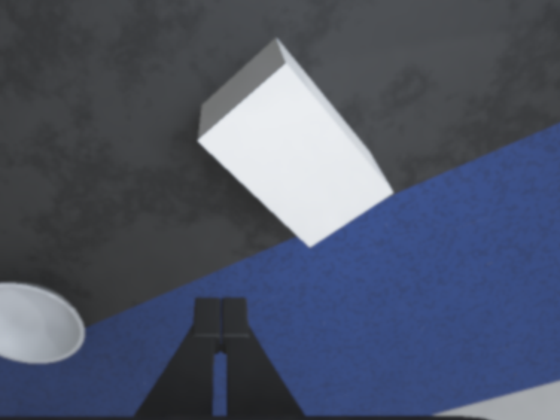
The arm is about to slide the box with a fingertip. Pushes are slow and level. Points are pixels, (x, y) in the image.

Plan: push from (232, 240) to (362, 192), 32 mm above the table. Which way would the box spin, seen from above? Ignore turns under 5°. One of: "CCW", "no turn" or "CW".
CCW
